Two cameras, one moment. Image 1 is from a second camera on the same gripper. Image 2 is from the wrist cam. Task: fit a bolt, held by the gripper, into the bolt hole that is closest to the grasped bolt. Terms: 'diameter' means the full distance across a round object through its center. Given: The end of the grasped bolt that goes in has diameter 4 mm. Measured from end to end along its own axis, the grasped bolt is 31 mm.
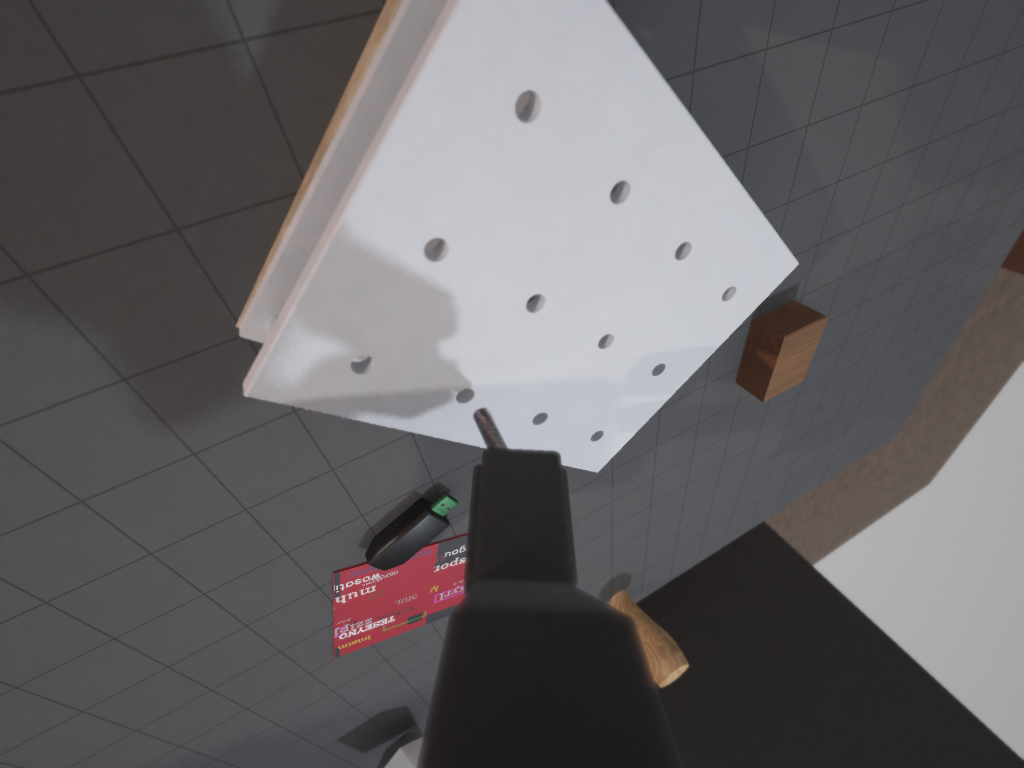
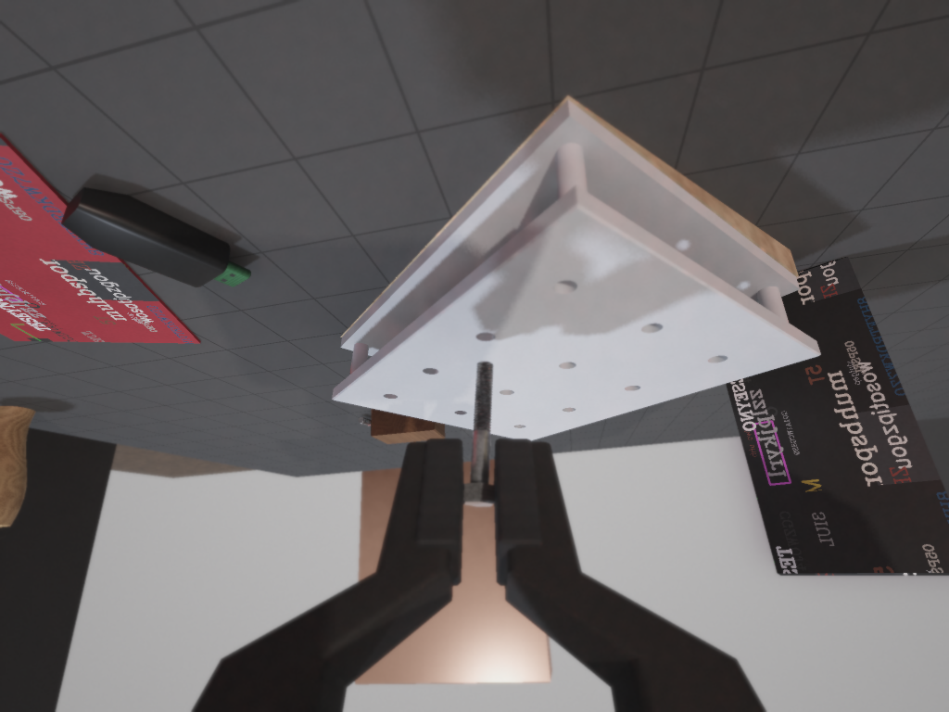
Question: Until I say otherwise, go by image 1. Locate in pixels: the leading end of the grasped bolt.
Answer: (481, 413)
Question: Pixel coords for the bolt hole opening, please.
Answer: (465, 396)
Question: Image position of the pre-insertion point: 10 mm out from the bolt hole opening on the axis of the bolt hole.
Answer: (481, 426)
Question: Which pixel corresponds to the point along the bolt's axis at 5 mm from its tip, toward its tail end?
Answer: (488, 429)
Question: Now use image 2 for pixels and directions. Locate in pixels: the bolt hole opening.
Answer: (485, 336)
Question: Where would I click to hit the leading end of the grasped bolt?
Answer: (485, 364)
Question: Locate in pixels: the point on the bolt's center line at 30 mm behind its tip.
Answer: (478, 499)
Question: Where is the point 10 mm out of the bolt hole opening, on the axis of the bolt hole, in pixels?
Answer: (484, 376)
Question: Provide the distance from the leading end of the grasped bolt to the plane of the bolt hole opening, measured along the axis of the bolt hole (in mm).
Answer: 6.4 mm
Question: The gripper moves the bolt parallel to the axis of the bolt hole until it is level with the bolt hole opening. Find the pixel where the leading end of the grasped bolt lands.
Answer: (485, 339)
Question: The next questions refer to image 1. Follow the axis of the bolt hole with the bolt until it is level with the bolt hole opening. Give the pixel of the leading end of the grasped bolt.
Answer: (470, 394)
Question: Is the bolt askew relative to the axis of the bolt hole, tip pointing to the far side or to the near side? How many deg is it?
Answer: near side, 1 degree
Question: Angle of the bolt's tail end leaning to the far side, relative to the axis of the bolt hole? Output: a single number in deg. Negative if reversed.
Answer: +1
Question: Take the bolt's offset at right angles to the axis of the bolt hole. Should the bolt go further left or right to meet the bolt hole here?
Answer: left
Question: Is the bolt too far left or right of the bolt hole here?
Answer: right
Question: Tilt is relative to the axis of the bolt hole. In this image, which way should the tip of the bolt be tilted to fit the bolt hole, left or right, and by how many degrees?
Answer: Left, 2 degrees
